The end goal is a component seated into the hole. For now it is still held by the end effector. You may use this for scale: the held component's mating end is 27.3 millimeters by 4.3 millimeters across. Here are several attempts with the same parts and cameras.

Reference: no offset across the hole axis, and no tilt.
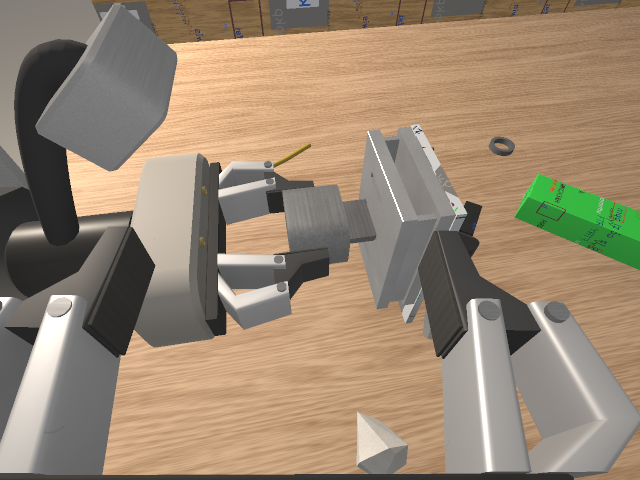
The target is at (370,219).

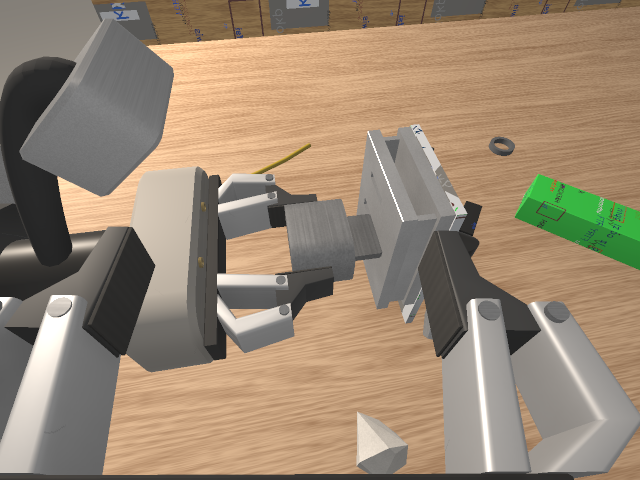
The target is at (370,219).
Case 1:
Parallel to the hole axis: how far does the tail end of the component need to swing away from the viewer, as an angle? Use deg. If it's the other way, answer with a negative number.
0
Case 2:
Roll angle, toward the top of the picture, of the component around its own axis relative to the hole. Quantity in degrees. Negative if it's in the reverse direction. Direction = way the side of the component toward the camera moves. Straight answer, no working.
0
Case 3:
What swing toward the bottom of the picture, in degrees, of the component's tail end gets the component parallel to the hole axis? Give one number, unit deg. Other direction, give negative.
0
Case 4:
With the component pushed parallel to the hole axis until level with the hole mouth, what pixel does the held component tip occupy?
(375,234)

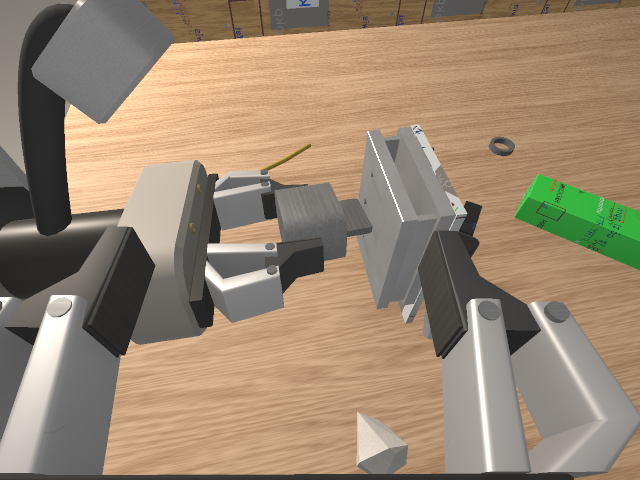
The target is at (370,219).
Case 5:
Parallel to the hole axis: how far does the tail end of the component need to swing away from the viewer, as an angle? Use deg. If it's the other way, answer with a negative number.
4
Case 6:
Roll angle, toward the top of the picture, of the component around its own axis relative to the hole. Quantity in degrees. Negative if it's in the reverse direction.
11
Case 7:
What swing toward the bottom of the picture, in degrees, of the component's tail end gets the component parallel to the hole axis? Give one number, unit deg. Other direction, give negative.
-3
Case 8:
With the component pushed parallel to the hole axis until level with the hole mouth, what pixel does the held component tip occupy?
(370,213)

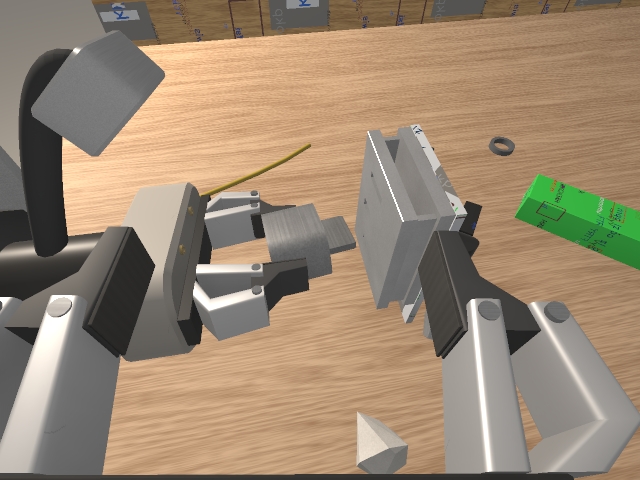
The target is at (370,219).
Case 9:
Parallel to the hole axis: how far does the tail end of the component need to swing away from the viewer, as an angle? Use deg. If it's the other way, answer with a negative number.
1
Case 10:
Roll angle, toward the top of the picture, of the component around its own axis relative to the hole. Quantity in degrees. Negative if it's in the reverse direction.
14
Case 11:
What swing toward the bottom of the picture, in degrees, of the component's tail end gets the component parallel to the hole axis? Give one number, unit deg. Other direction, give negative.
-6
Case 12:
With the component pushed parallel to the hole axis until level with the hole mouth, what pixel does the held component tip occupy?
(368,228)

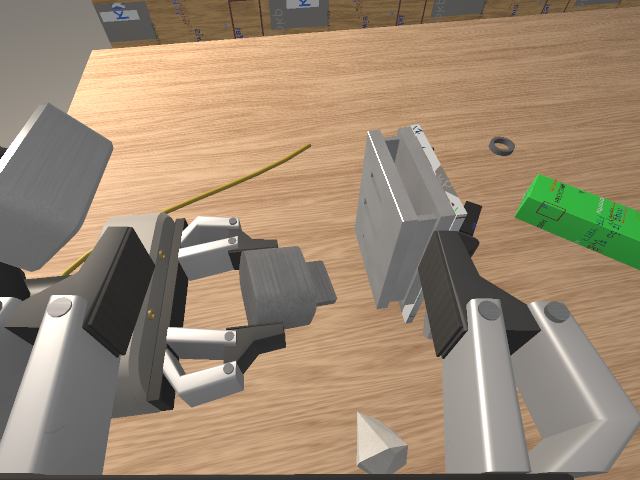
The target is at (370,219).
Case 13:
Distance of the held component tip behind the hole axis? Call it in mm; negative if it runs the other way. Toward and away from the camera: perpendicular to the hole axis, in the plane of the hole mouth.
7.8
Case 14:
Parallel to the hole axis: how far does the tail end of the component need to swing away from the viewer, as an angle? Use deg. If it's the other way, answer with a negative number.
17
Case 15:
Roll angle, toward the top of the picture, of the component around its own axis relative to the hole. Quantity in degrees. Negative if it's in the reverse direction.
1
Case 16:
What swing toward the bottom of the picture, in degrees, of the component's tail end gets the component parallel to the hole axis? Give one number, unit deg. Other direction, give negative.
1
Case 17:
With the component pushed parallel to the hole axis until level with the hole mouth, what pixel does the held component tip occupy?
(374,274)

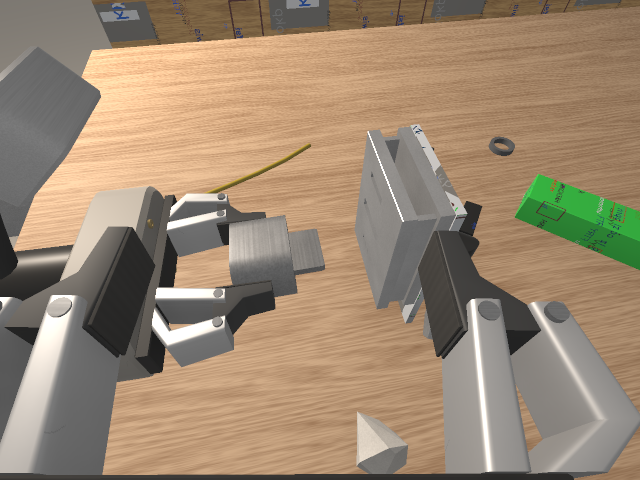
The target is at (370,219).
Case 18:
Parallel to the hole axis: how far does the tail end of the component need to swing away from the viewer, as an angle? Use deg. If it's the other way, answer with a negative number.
-2
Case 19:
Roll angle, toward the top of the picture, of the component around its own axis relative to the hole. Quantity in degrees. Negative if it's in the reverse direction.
4
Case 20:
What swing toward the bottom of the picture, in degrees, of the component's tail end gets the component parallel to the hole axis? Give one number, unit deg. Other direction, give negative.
-2
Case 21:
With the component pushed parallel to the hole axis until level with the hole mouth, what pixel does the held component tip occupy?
(373,241)

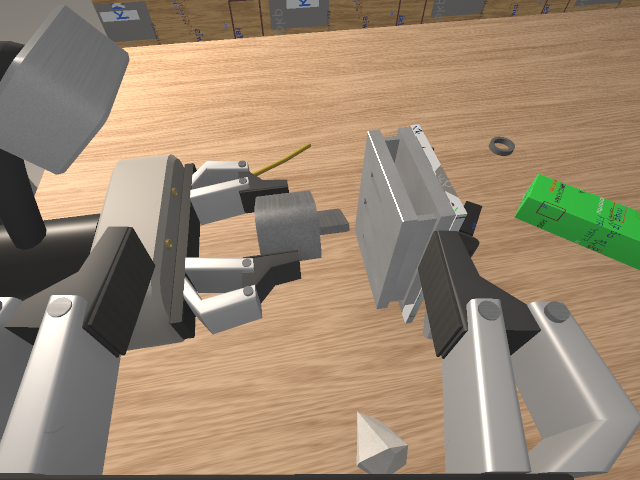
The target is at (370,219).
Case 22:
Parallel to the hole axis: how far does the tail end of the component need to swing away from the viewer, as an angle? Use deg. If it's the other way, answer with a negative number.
-1
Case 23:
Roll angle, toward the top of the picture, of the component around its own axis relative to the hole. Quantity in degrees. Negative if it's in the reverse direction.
31
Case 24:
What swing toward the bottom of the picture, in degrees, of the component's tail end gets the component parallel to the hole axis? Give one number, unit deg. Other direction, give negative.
-1
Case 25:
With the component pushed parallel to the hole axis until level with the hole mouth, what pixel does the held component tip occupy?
(370,215)

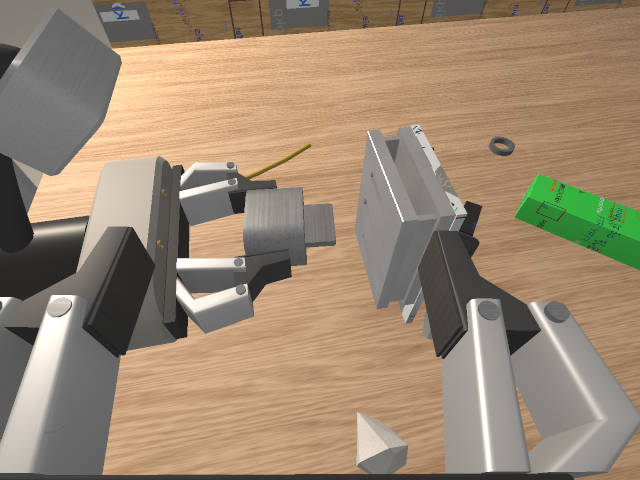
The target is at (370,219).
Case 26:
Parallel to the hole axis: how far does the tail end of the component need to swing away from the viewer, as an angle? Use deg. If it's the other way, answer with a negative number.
-5
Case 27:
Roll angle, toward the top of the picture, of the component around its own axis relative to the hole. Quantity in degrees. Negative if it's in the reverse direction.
0
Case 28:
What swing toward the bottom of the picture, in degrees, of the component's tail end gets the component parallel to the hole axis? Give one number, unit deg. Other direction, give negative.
3
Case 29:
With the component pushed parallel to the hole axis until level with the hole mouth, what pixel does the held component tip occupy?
(370,219)
